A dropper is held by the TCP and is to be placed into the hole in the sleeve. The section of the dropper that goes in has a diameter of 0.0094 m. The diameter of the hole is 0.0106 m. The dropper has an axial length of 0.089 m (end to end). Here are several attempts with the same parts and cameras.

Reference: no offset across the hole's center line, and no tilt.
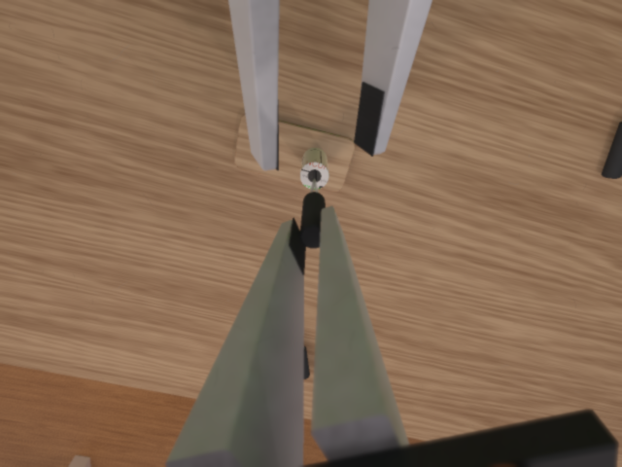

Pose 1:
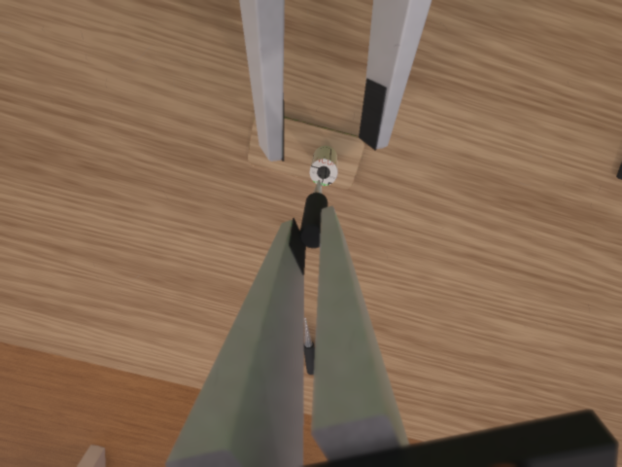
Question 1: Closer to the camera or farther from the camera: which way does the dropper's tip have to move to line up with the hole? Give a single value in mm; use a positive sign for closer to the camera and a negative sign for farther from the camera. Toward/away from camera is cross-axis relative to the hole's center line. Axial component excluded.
1.5

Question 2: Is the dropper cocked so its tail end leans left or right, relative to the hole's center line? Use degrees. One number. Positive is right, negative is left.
1

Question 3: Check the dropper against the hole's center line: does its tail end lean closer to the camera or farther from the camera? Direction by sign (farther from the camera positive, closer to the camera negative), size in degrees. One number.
0

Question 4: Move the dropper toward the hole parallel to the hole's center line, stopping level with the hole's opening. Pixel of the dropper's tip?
[320, 174]

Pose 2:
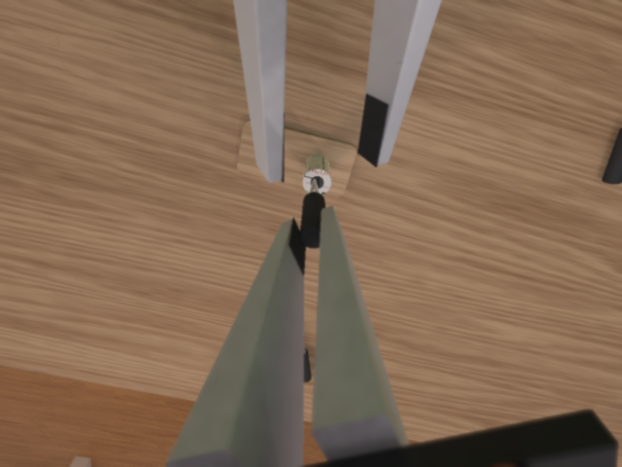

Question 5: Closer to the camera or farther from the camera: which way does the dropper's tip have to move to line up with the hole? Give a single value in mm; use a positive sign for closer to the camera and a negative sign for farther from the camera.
-4.8

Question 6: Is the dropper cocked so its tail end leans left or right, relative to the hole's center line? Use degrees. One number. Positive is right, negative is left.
0

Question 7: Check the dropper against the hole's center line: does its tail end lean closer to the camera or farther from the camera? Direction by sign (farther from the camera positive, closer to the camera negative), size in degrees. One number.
0

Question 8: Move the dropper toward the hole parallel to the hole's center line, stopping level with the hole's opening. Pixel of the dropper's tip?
[314, 176]

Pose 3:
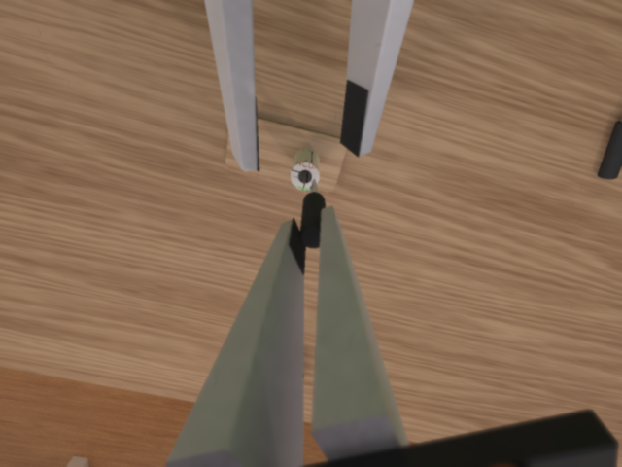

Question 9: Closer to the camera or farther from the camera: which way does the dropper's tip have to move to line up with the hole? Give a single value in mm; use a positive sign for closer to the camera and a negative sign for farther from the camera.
0.5

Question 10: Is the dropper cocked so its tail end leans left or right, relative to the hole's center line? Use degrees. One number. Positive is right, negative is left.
0

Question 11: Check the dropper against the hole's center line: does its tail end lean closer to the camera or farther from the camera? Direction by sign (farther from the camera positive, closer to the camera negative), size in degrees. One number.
0

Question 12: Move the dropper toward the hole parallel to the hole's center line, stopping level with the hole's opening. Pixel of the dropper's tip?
[314, 177]

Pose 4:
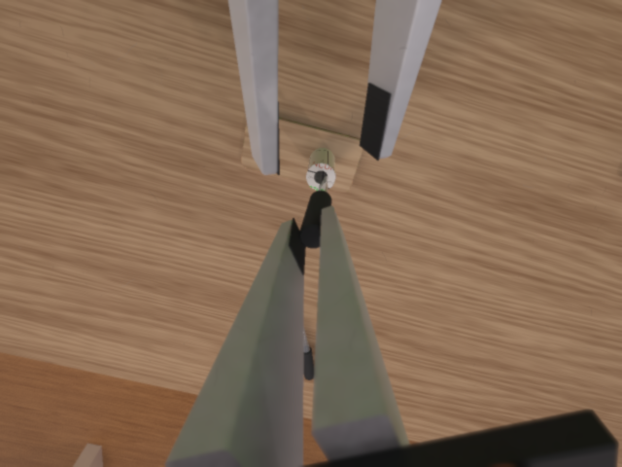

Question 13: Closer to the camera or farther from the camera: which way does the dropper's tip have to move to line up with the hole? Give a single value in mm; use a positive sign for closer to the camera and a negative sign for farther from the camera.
-1.8

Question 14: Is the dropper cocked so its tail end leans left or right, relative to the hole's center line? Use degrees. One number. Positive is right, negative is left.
-4

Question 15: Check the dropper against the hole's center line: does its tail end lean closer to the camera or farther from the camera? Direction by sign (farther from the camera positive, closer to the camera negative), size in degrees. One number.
1

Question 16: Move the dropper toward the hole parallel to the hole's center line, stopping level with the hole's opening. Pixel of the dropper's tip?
[326, 175]

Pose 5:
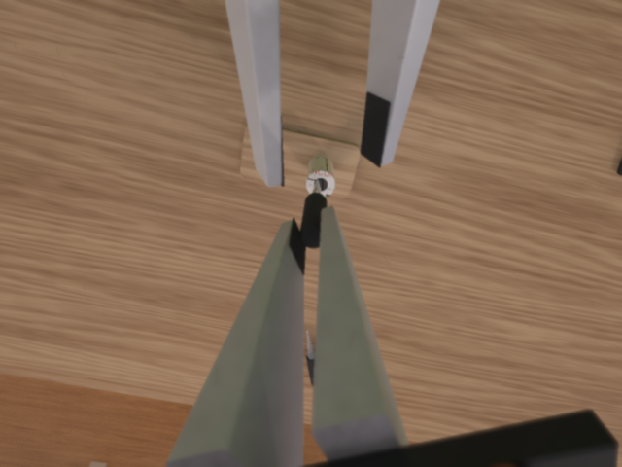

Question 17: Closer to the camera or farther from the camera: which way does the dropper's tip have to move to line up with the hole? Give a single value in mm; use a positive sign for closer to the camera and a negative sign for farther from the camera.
-3.9

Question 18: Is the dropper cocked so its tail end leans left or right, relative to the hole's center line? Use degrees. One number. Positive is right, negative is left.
-1

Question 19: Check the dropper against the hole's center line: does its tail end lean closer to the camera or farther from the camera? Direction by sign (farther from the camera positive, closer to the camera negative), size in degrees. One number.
0

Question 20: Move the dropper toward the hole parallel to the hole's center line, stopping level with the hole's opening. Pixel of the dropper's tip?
[317, 179]

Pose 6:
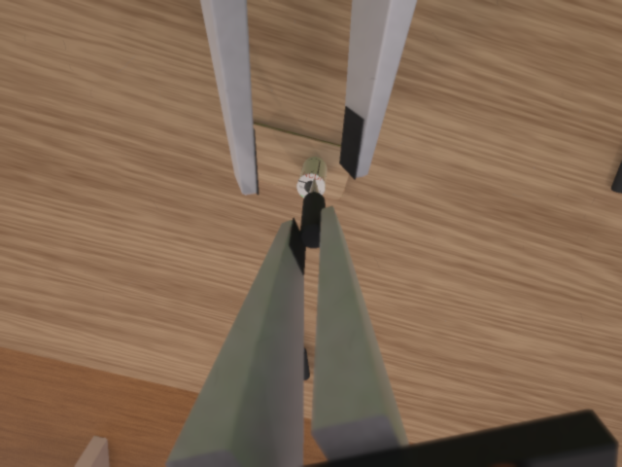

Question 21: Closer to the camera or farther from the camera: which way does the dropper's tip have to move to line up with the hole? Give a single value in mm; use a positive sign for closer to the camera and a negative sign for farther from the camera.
-8.9

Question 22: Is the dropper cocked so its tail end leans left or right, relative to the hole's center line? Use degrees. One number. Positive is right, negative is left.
3

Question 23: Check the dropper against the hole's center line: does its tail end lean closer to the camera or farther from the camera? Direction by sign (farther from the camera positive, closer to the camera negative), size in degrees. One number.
-2

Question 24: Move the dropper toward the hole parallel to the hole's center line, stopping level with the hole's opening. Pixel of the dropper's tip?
[315, 176]

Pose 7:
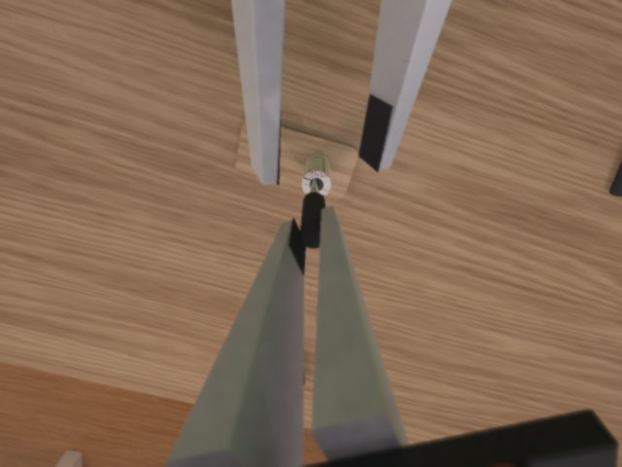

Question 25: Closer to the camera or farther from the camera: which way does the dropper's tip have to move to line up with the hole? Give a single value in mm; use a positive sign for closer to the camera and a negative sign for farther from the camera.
-3.8

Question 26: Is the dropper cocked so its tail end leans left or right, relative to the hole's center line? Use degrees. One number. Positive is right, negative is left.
1

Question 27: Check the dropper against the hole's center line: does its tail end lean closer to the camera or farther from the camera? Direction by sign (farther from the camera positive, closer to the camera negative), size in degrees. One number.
0

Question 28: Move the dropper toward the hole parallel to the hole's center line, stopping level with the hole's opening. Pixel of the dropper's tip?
[314, 179]
